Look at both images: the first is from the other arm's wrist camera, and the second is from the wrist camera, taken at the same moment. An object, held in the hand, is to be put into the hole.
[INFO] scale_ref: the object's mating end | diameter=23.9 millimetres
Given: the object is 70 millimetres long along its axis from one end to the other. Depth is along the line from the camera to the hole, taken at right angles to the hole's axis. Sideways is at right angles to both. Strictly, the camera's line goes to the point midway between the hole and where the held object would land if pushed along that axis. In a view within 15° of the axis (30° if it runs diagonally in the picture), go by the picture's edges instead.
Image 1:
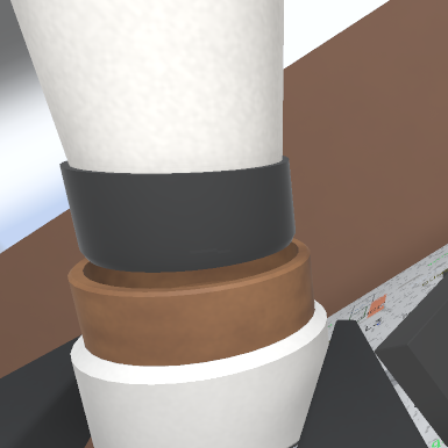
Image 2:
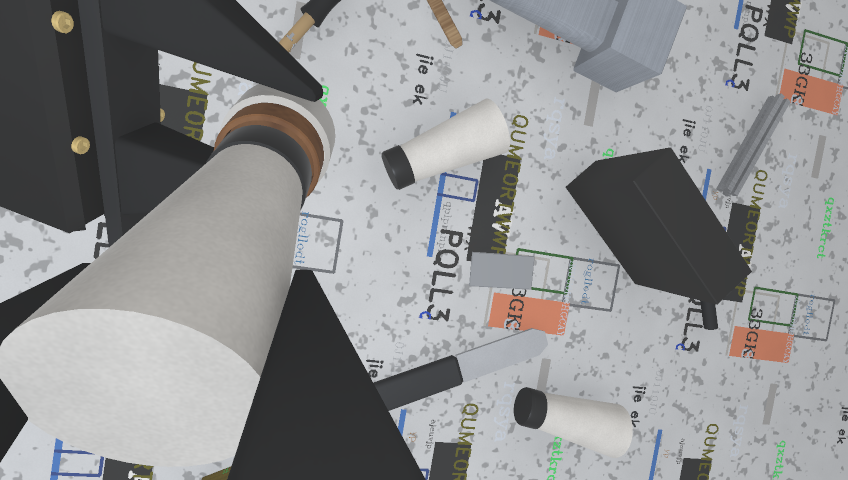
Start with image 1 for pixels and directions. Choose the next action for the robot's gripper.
It's lined up and straight, so slide it straight in.
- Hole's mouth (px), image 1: (199, 255)
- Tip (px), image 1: (197, 244)
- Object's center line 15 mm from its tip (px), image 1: (178, 122)
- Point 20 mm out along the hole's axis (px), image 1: (173, 92)
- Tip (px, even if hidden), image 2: (265, 167)
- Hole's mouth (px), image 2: (267, 164)
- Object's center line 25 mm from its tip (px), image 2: (238, 219)
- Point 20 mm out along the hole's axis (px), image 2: (246, 203)
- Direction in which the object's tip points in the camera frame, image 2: [-0.04, -0.58, 0.81]
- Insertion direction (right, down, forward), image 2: [-0.04, -0.58, 0.81]
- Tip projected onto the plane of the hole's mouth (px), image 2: (267, 164)
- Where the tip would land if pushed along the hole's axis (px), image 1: (199, 255)
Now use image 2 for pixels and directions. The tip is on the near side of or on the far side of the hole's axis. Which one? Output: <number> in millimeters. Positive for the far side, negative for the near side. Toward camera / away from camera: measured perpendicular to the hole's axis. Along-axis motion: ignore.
0.0
